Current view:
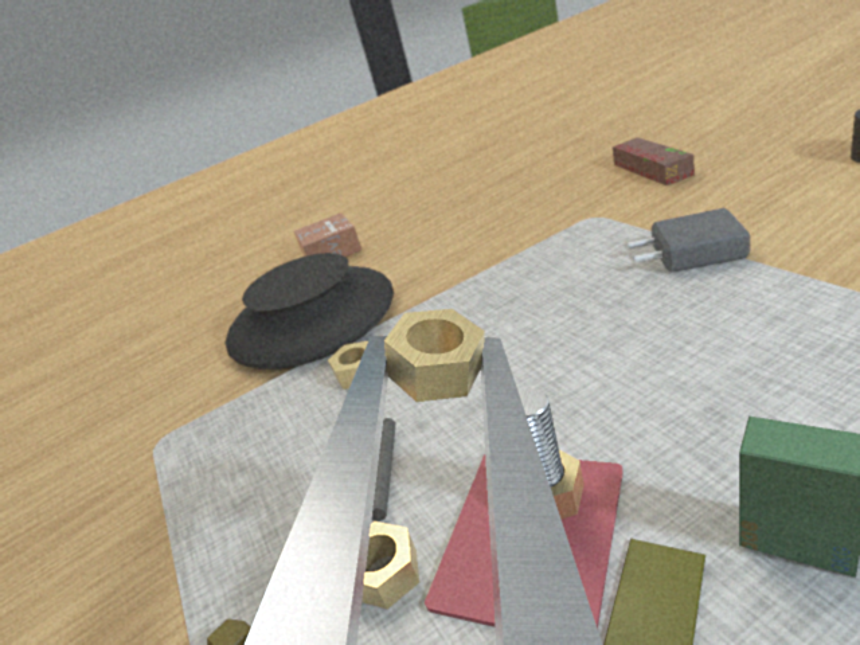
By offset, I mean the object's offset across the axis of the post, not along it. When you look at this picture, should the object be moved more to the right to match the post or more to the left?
right

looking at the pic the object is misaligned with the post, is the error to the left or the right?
to the left

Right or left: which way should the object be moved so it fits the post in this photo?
right

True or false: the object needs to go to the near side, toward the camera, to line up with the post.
False

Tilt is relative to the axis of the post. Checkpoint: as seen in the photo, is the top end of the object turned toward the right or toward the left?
right

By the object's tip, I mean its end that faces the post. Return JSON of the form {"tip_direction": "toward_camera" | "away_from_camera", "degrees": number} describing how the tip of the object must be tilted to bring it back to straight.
{"tip_direction": "toward_camera", "degrees": 6}

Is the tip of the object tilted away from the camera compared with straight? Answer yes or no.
yes

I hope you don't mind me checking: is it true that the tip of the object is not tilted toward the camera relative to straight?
Yes
